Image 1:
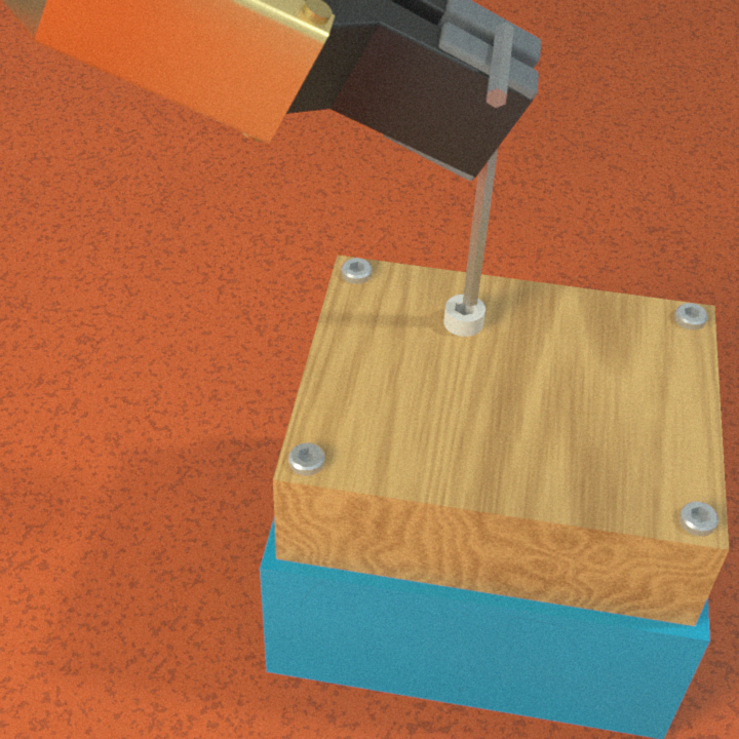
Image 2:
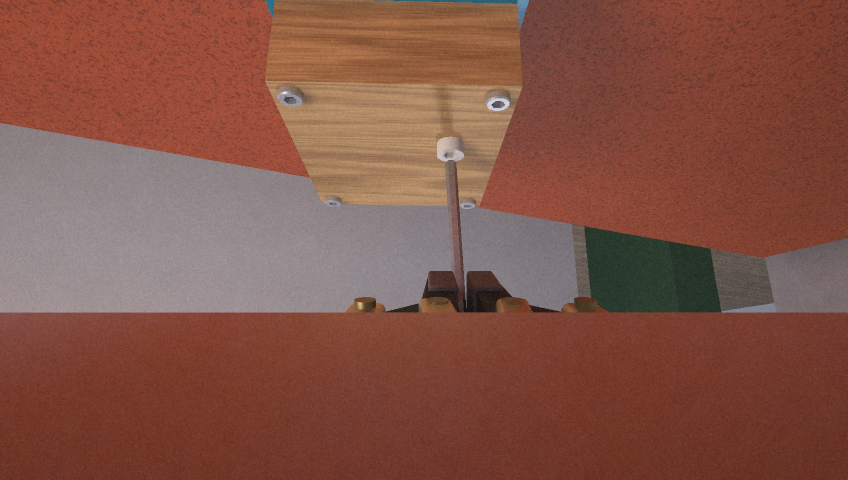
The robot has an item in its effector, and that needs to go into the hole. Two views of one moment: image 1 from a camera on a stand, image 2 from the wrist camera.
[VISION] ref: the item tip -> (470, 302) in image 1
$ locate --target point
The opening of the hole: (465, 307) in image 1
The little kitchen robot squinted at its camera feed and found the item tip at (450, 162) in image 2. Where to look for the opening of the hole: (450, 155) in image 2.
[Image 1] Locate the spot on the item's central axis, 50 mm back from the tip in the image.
(496, 94)

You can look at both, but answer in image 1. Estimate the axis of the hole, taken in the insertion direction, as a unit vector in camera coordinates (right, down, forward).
[-0.03, 0.69, 0.72]

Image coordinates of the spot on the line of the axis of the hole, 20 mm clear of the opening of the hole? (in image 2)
(451, 214)

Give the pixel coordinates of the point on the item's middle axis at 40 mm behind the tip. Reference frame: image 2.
(458, 285)

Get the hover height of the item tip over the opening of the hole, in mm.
2 mm

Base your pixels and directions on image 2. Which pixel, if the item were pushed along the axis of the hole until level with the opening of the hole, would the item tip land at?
(450, 157)

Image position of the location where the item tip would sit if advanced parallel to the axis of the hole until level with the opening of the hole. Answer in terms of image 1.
(469, 308)

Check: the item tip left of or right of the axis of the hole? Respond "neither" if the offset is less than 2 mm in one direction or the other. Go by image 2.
neither

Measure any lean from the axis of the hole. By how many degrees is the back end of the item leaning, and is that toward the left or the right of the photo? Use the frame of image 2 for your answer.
3°, toward the right.

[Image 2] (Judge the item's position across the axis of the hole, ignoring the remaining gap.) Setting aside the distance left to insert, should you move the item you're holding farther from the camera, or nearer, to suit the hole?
Nearer

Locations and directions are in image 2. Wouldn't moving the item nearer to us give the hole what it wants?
Yes

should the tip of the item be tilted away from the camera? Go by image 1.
yes

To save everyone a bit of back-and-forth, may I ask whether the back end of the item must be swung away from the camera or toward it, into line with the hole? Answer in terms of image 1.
Toward
